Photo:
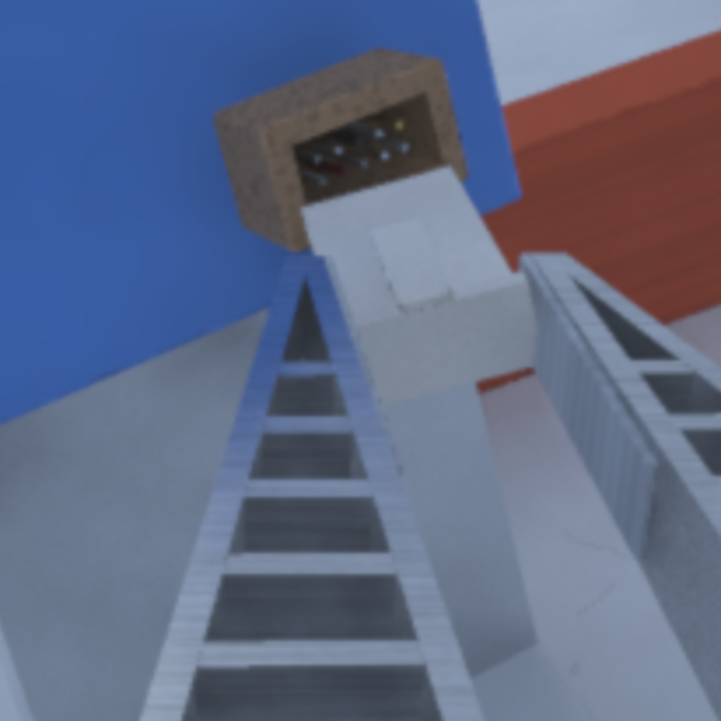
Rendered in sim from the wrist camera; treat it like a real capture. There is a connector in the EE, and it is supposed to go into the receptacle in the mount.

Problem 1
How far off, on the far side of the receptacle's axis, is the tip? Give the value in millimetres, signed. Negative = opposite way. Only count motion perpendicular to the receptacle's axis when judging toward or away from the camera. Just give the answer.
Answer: 2.2
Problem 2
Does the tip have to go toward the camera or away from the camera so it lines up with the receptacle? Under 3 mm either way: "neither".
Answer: neither
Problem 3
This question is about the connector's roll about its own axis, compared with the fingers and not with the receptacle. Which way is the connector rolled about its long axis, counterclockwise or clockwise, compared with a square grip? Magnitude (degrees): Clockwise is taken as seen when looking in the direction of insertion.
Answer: 16° counterclockwise
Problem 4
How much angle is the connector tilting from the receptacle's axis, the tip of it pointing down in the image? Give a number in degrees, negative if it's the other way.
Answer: -17
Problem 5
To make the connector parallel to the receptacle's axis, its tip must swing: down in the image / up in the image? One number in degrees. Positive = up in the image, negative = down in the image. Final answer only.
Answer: -17
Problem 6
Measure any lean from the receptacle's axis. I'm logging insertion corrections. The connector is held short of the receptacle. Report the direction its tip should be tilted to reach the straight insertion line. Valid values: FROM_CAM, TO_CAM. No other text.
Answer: TO_CAM
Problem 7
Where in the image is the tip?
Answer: (383, 219)
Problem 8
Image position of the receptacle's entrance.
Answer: (369, 155)
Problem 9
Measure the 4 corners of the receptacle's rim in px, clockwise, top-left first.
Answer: (291, 145), (426, 91), (444, 164), (311, 220)
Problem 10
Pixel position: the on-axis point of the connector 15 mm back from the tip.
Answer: (409, 280)
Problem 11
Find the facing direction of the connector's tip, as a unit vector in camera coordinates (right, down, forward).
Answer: [-0.01, -0.35, 0.94]
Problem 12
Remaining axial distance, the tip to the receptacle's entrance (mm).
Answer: 3.2 mm
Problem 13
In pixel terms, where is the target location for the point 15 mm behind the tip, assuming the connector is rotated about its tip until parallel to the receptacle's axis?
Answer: (466, 250)
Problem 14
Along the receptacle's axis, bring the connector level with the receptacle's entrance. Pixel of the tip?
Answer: (367, 213)
